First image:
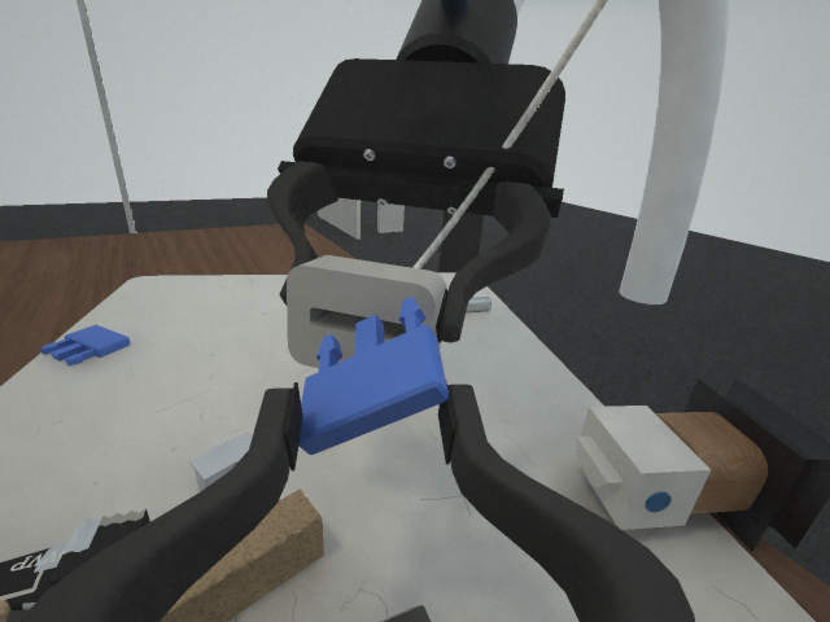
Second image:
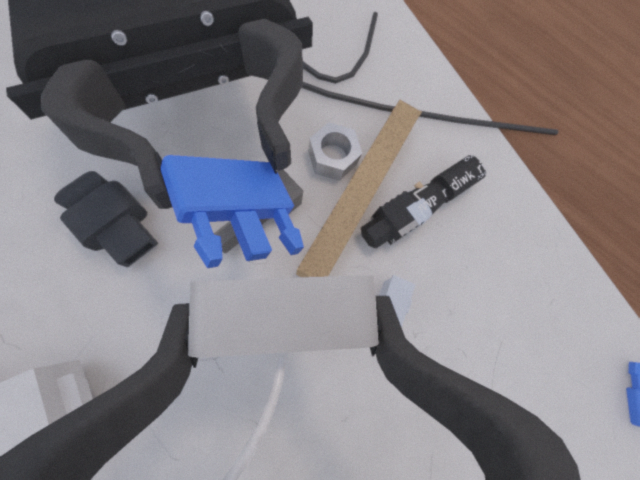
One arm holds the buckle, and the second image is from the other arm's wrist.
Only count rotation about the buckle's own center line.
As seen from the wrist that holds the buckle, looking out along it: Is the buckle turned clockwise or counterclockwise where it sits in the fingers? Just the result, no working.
counterclockwise

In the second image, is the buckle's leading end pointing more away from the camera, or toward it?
toward

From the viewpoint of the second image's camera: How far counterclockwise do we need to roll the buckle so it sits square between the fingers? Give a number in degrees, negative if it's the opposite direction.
30
